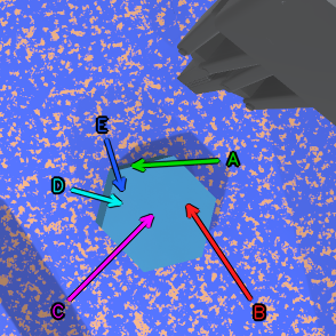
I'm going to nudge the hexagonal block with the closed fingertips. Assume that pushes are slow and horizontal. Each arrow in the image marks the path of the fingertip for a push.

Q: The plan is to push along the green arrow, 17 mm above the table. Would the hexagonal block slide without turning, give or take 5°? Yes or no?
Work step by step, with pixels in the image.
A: The push goes from (217, 160) to (134, 165).
In the image, it goes mostly left.
The center of mass is at (153, 210).
The push's line passes above the center of mass.
Pushing left, above the center of mass, turns it counterclockwise.
Answer: No
